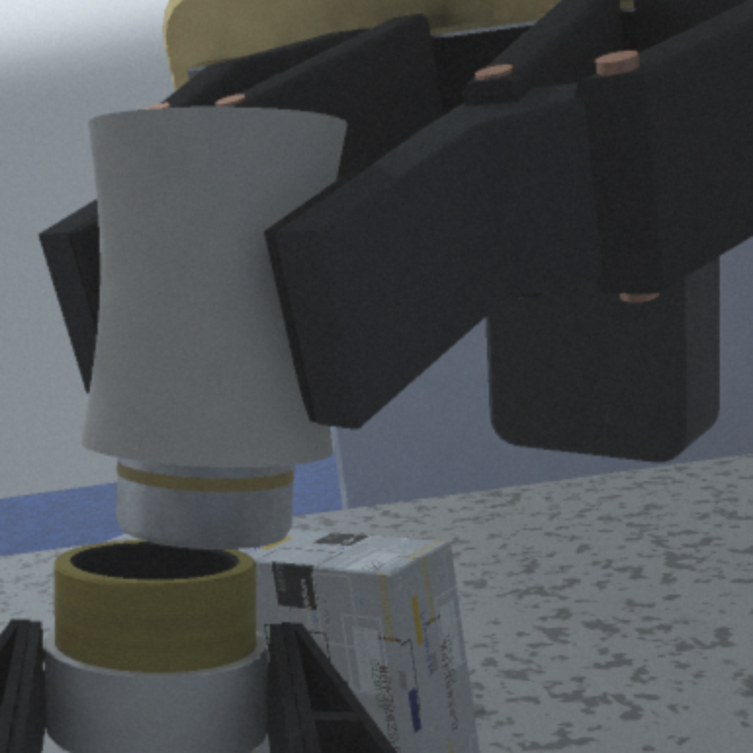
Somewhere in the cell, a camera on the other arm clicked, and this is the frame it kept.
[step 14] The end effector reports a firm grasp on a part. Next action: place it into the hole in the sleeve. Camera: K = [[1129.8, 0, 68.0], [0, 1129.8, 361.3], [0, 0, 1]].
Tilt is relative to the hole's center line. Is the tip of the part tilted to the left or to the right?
The tip is tilted to the left.

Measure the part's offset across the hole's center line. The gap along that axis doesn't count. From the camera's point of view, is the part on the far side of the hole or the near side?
The near side

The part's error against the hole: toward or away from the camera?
Toward

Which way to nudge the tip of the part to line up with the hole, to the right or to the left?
left

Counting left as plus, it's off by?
-6.5 mm

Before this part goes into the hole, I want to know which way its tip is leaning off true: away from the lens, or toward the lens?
Away from the lens

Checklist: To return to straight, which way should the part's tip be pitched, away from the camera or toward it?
The tip should be pitched 2° toward the camera.
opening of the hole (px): (154, 559)
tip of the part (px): (202, 528)
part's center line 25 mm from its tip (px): (209, 330)
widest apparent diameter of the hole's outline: 162 px
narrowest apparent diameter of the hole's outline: 36 px
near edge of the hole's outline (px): (152, 578)
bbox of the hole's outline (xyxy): [73, 542, 235, 578]
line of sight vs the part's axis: 77°
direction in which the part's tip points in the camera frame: [-0.02, 1.00, 0.08]
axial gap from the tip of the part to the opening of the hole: 7.9 mm
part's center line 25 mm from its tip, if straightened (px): (201, 330)
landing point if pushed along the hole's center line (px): (203, 591)
